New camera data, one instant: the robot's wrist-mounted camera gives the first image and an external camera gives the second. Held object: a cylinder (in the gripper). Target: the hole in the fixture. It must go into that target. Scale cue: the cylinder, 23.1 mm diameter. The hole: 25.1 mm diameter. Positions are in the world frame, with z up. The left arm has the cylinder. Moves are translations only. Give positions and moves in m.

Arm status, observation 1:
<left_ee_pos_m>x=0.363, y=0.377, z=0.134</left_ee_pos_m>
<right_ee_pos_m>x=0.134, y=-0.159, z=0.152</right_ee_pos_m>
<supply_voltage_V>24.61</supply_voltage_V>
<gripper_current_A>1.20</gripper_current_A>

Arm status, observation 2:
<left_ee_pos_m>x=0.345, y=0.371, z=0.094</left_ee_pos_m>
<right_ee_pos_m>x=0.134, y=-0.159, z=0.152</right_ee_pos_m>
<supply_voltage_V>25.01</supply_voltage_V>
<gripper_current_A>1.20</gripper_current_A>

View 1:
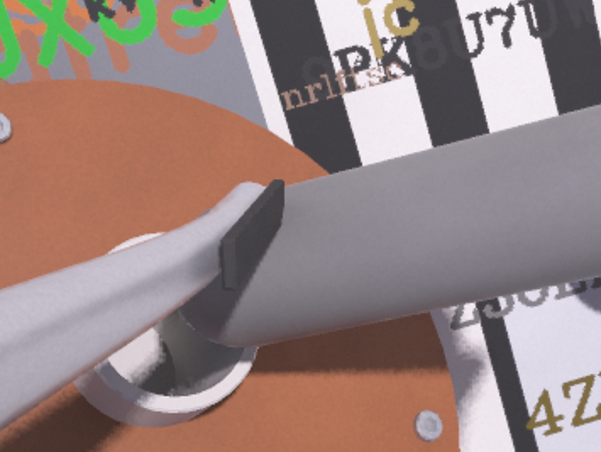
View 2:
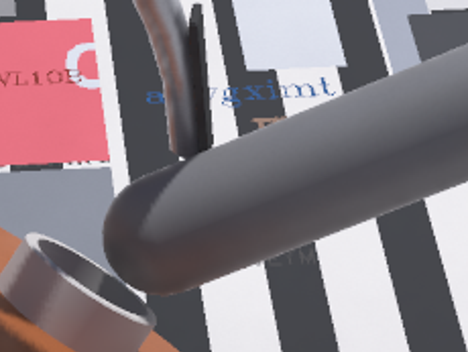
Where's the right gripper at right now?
x=0.134, y=-0.159, z=0.152
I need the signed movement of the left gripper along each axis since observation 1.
x=-0.018, y=-0.006, z=-0.040
